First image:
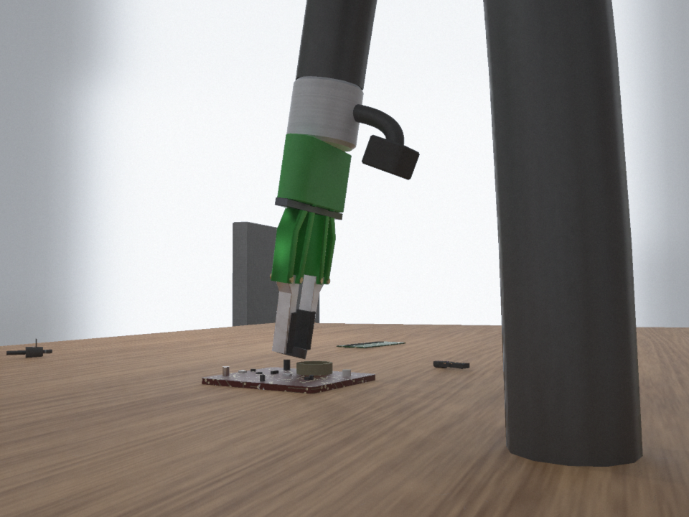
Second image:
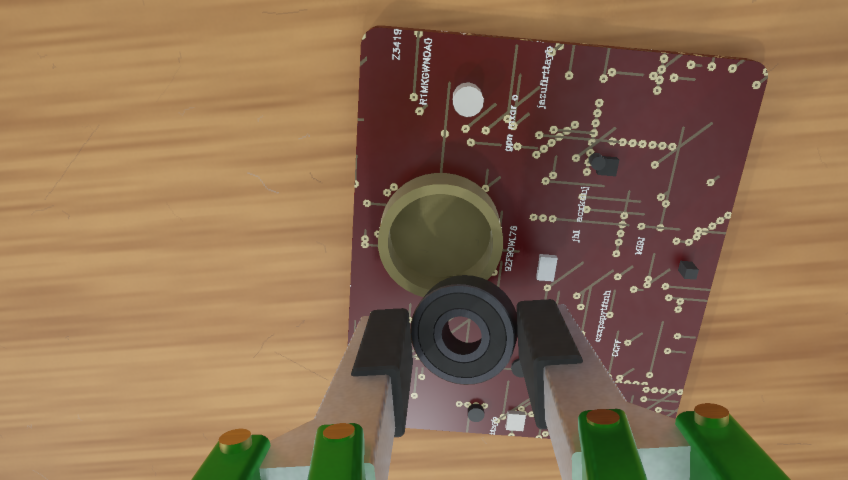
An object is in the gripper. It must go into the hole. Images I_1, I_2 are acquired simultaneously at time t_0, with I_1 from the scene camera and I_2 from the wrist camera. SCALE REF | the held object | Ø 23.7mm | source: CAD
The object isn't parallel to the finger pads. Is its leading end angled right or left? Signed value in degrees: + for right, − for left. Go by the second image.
12

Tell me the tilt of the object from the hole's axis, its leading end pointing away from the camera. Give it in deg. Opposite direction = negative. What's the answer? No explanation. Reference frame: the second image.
10

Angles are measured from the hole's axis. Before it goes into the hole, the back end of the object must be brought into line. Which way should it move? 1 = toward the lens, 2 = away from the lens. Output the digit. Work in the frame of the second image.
2

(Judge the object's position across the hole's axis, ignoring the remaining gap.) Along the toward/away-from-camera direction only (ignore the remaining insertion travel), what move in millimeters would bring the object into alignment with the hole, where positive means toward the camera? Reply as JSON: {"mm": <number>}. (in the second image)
{"mm": 18.3}

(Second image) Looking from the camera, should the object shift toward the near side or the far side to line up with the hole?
Near side

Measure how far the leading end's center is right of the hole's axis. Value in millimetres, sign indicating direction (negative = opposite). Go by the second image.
5.4

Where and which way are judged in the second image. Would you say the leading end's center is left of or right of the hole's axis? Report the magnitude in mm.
right, 5.4 mm

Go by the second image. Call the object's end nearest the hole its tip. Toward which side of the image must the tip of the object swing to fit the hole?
Left

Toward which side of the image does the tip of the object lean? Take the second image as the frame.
Right
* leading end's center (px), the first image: [291, 355]
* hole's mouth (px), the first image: [314, 362]
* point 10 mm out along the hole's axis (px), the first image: [314, 350]
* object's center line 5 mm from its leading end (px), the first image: [292, 349]
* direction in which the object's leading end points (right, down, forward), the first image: [-0.23, 0.96, -0.18]
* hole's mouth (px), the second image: [440, 243]
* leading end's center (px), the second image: [467, 324]
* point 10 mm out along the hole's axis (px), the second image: [440, 262]
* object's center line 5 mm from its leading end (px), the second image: [463, 331]
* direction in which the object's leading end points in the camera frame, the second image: [0.23, -0.23, 0.94]
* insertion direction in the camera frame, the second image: [0.01, -0.39, 0.92]
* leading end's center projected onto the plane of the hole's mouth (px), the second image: [466, 313]
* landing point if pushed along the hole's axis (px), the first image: [291, 362]
